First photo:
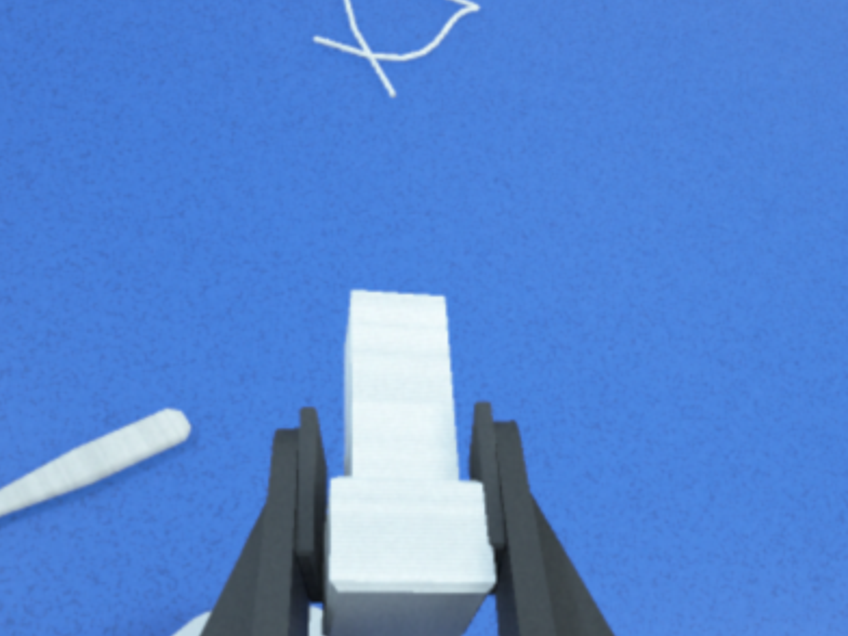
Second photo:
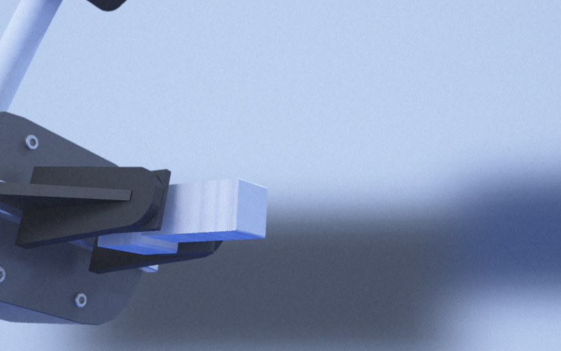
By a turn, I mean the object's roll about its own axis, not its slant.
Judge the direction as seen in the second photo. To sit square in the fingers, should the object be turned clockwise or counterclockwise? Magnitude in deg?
Clockwise, 8 degrees
